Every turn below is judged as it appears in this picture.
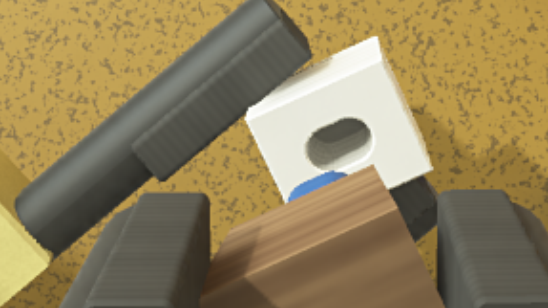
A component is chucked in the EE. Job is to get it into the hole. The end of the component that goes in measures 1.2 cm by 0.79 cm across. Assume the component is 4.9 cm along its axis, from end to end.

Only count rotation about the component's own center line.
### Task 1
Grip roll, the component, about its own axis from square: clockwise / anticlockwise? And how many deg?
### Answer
25° anticlockwise
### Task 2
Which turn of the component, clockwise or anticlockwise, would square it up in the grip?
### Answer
Clockwise
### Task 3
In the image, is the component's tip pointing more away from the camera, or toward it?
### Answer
Away
